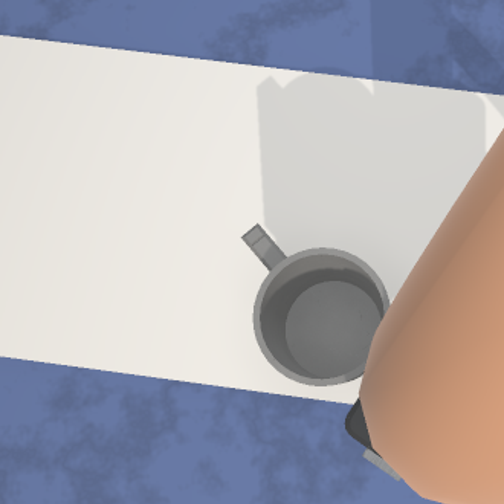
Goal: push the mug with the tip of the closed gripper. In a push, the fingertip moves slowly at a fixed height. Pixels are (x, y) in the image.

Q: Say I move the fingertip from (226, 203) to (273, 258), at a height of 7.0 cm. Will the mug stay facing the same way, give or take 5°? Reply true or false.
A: true
